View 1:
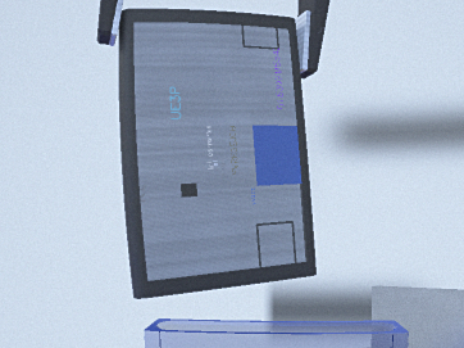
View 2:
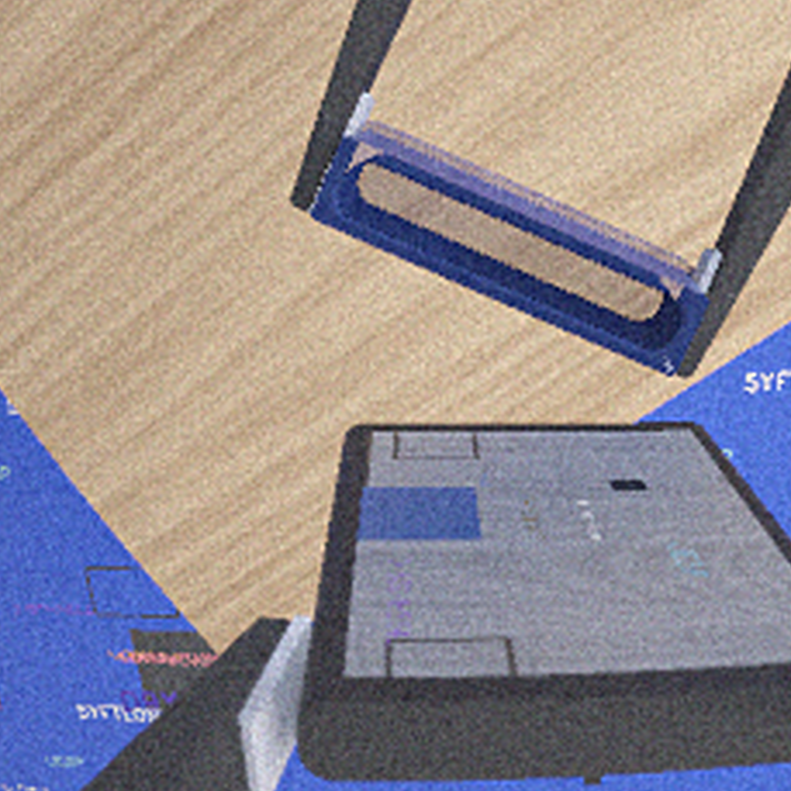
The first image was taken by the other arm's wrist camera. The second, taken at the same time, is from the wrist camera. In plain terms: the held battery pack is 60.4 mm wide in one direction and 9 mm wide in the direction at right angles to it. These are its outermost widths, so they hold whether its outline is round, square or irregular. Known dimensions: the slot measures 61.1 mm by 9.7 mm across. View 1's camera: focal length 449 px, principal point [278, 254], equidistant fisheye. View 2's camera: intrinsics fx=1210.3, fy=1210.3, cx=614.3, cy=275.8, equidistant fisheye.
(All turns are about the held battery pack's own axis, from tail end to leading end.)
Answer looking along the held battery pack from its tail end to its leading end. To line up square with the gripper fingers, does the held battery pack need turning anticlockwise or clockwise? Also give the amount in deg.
2.3 degrees anticlockwise
